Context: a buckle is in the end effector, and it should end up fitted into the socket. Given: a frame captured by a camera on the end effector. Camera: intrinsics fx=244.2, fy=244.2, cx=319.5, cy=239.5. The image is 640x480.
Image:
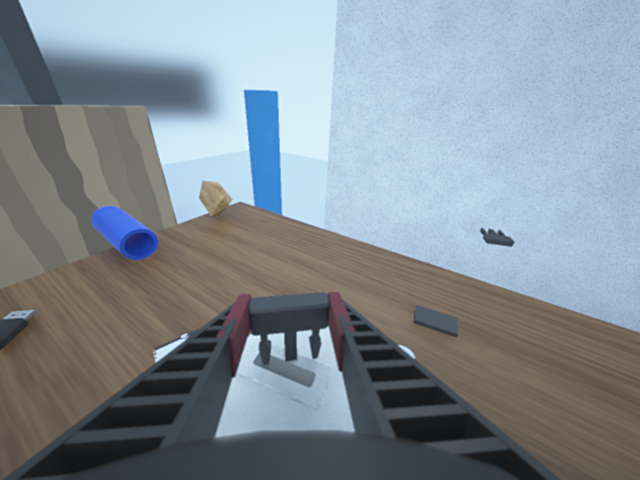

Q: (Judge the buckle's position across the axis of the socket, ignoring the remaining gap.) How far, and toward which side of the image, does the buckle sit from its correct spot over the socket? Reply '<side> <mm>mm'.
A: right 3.3mm
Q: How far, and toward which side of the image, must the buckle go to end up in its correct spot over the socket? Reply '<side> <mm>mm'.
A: left 3.3mm
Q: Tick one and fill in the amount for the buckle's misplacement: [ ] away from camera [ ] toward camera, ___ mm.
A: Away from camera, 4.9 mm
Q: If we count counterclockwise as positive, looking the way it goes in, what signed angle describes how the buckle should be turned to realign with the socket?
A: -30°
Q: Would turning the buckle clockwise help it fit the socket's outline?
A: Yes.
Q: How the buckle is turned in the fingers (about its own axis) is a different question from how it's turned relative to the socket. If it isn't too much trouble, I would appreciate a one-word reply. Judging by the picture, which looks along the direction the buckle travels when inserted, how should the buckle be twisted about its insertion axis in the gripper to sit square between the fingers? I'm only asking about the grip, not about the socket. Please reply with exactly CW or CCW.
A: CW
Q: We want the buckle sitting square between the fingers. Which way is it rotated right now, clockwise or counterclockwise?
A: Right now it's rotated counterclockwise, by 4°.
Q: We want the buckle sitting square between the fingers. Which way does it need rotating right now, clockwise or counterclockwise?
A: It needs rotating clockwise, by 4°.
